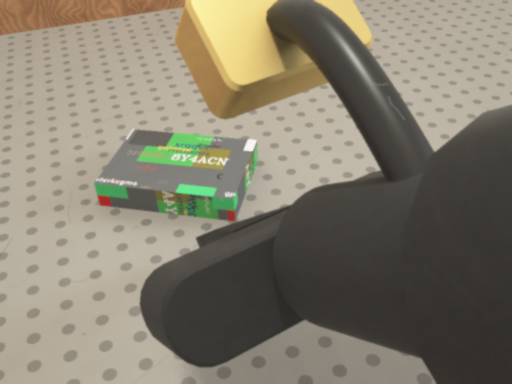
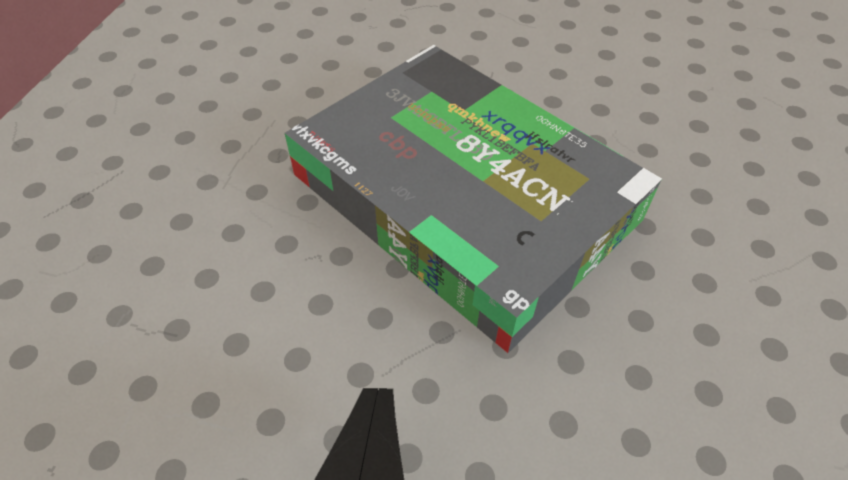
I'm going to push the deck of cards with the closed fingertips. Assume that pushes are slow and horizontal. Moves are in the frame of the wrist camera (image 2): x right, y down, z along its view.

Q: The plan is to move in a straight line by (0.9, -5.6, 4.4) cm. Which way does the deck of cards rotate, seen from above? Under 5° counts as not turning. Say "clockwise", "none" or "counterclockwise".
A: clockwise
